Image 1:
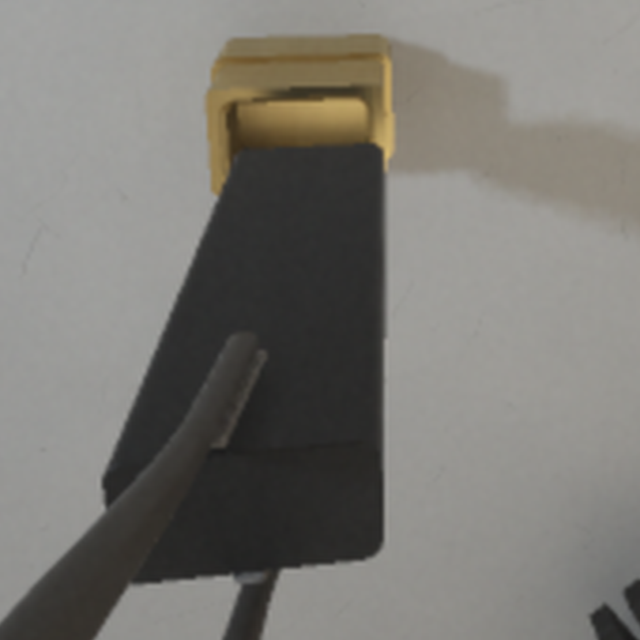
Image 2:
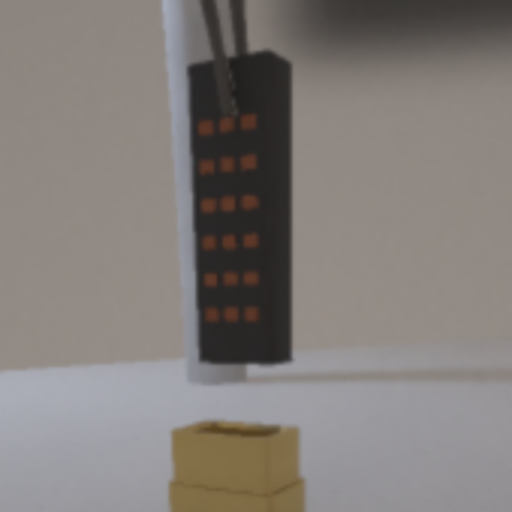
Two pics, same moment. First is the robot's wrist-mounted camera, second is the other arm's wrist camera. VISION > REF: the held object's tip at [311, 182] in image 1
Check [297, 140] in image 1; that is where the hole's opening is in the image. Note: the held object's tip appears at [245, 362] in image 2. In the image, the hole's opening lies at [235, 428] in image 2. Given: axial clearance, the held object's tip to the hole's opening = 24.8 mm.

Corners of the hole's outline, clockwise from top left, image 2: [184, 429], [211, 421], [286, 428], [262, 436]
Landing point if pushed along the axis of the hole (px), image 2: [247, 429]

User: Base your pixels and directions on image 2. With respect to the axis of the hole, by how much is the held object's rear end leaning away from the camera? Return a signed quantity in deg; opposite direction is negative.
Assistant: 1.0
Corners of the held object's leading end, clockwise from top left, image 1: [233, 148], [384, 142], [386, 214], [238, 222]
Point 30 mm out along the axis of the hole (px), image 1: [286, 194]

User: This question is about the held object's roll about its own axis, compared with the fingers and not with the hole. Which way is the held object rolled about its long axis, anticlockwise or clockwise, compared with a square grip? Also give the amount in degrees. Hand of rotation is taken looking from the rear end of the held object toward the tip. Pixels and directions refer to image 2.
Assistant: Clockwise, 10.6°
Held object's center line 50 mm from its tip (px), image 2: [242, 215]
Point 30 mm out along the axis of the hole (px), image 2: [233, 347]
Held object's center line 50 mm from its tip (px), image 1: [287, 305]
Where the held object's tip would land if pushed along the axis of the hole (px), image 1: [318, 139]

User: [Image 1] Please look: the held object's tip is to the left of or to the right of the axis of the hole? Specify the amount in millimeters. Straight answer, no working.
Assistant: Right, 4.8 mm

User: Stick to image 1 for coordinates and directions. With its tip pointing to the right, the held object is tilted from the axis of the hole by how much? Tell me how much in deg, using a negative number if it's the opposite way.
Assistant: 0.7

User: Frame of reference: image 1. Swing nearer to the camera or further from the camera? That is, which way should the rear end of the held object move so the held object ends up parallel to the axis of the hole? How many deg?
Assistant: Further, 0.7°
